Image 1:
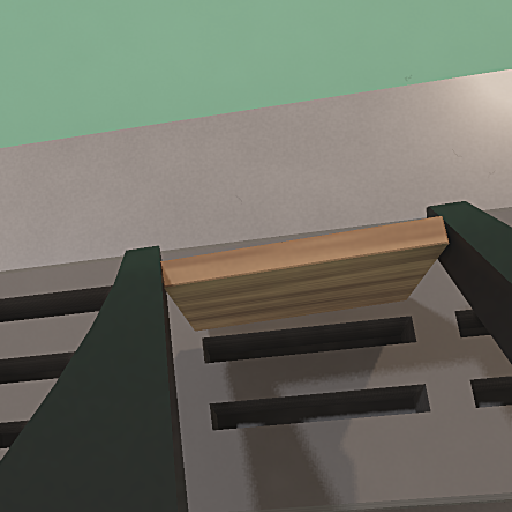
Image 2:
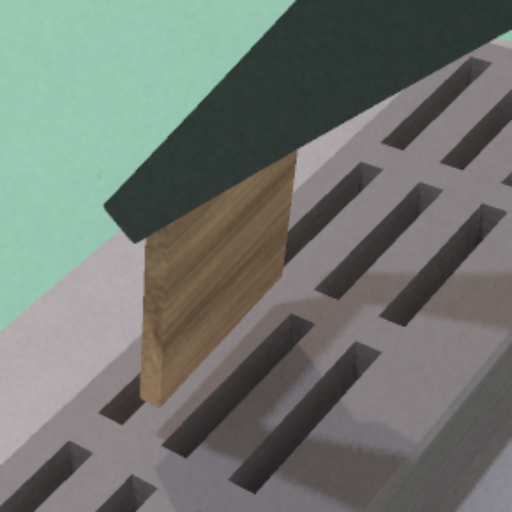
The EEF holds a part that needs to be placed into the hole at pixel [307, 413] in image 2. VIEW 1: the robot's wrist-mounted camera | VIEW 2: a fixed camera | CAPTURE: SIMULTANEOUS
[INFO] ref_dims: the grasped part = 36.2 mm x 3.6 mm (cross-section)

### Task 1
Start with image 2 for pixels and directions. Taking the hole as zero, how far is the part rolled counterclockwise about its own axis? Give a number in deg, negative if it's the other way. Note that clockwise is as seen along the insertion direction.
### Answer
2.1
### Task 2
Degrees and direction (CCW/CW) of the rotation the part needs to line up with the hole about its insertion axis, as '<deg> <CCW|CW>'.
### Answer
2.1 CW
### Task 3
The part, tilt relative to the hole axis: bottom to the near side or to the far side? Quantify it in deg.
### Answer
2.4 deg to the far side
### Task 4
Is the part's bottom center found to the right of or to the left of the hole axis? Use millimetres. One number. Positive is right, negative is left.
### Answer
-14.7
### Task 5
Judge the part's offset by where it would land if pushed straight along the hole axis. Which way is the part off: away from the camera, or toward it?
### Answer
away
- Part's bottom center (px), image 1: (296, 306)
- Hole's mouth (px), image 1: (317, 407)
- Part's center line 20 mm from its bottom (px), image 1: (297, 286)
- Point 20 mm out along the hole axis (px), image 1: (320, 391)
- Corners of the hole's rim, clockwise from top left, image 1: (209, 403), (425, 383), (430, 411), (212, 430)
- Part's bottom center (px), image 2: (213, 335)
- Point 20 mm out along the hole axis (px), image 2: (314, 316)
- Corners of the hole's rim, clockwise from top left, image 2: (355, 340), (382, 352), (255, 494), (227, 480)
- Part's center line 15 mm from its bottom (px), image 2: (219, 264)
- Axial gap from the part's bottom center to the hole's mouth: 8.8 mm
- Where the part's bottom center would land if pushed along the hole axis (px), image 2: (213, 375)
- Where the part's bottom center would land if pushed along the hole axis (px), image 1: (296, 317)
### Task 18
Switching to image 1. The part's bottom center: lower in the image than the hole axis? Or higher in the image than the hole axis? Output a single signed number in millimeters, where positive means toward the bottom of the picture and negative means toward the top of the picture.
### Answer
-16.4
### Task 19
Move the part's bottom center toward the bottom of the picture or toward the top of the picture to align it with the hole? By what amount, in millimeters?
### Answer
16.4 mm down
